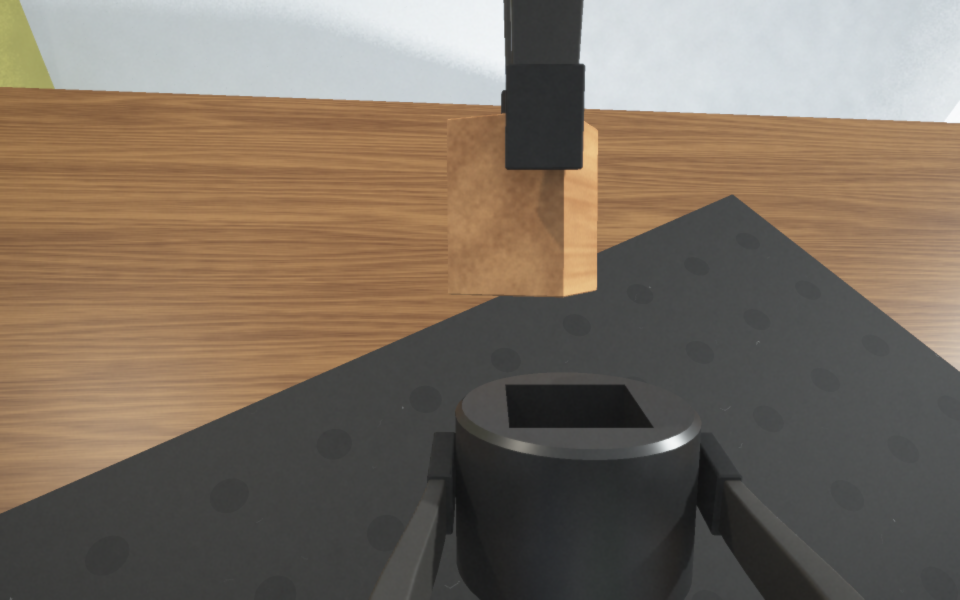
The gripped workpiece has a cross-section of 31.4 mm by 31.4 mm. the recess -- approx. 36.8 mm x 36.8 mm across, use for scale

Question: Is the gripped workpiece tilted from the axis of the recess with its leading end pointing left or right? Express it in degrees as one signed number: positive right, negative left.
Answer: 1
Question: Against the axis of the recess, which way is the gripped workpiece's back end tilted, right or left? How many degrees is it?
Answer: 1° left
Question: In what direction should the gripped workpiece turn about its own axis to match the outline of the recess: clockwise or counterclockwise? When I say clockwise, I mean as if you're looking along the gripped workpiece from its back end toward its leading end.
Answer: Counterclockwise
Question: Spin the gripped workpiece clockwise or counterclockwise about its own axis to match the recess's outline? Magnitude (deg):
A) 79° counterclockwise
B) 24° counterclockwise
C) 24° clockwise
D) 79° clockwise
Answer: B
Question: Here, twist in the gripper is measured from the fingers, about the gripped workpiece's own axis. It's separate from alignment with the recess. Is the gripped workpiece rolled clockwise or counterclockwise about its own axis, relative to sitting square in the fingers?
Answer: Clockwise
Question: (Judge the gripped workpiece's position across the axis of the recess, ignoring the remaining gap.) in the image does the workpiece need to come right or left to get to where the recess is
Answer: right
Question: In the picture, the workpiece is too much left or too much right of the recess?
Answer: Too much left
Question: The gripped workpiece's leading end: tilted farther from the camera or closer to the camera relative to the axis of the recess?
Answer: Closer
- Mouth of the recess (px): [572, 404]
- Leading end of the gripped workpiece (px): [525, 292]
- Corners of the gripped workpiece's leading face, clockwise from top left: [448, 294], [495, 288], [596, 290], [563, 297]
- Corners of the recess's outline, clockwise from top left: [505, 384], [624, 384], [654, 428], [509, 427]
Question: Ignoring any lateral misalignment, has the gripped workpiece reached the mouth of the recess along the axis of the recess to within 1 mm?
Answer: No
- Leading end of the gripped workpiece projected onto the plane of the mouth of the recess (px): [524, 403]
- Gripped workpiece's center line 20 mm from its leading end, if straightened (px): [526, 218]
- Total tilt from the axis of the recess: 6°
